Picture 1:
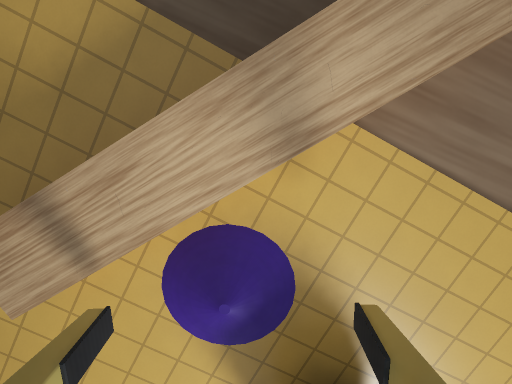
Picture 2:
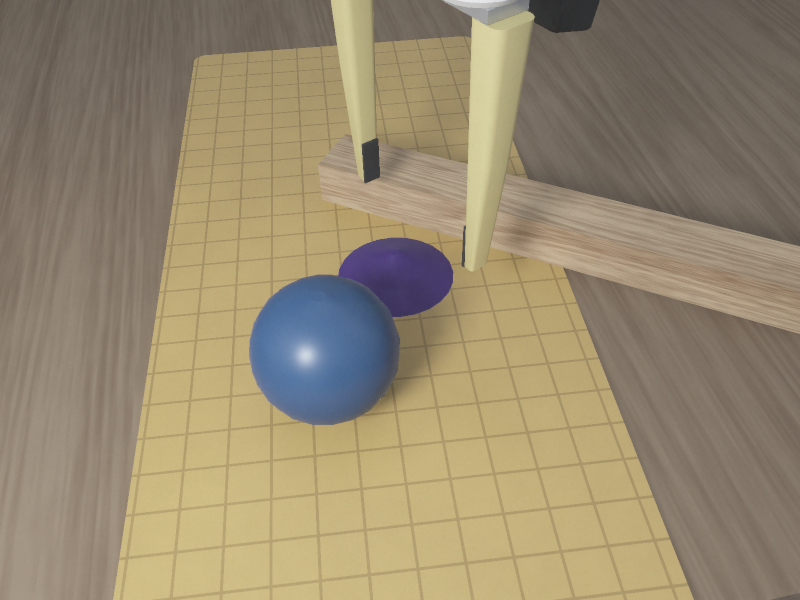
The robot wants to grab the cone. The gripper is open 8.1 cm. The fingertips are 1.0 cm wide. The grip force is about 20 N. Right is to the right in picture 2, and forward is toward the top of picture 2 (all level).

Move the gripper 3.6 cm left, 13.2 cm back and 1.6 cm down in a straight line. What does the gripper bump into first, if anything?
The ball
